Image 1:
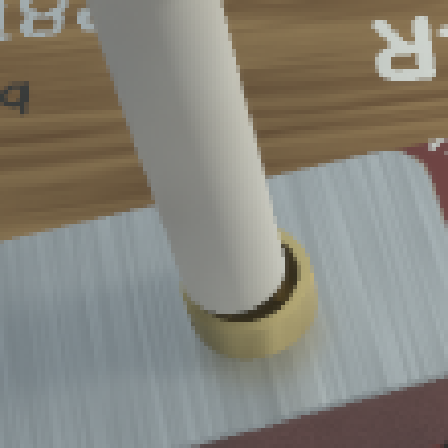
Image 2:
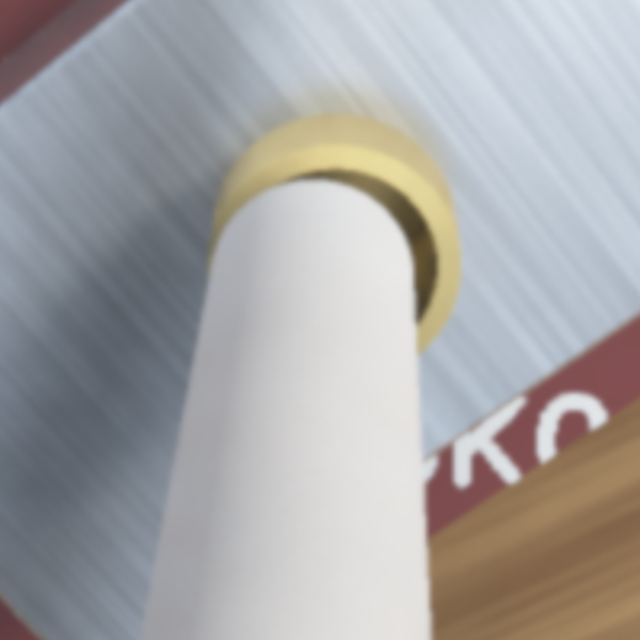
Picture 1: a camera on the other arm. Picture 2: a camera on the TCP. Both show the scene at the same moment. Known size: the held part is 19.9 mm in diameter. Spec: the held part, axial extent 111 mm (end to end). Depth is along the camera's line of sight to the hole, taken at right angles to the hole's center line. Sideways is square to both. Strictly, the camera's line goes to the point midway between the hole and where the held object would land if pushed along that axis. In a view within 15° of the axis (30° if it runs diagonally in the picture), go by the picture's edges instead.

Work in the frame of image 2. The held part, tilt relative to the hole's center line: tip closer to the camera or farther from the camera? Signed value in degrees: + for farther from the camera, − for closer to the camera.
1
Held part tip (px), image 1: (234, 270)
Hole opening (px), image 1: (246, 277)
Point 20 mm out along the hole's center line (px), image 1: (229, 218)
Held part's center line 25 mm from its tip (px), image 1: (211, 193)
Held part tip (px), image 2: (312, 278)
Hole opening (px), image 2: (334, 269)
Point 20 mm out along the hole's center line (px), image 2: (334, 347)
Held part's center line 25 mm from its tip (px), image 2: (305, 374)
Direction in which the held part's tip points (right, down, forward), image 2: [0.05, -0.48, 0.88]
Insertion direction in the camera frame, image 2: [0.03, -0.49, 0.87]
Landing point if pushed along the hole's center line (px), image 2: (312, 272)
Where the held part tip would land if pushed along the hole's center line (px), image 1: (235, 275)
